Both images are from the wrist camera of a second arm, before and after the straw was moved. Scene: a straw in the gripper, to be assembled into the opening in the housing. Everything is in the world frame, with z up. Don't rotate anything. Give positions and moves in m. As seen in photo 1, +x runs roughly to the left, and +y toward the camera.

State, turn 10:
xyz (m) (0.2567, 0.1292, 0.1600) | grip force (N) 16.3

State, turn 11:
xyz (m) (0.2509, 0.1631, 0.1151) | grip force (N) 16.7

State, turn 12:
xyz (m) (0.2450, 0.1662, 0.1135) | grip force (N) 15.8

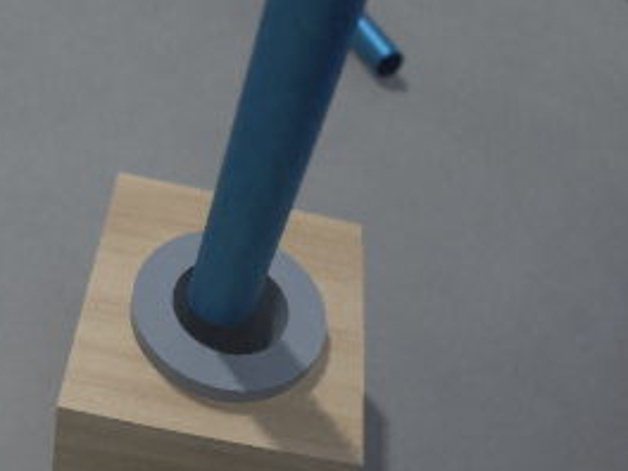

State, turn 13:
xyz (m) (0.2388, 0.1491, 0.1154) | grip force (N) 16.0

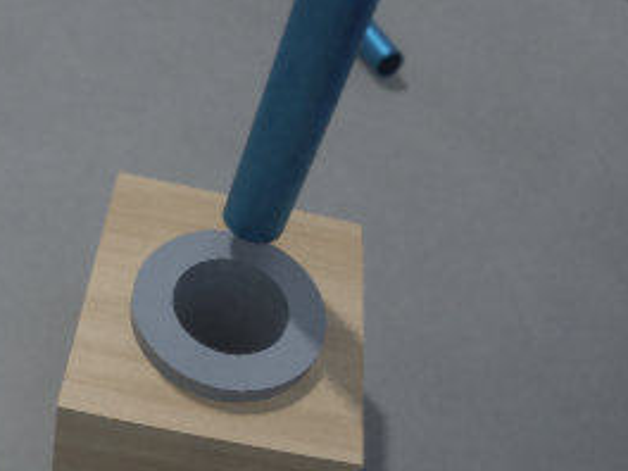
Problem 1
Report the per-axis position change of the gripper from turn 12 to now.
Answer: (-0.0062, -0.0171, 0.0019)
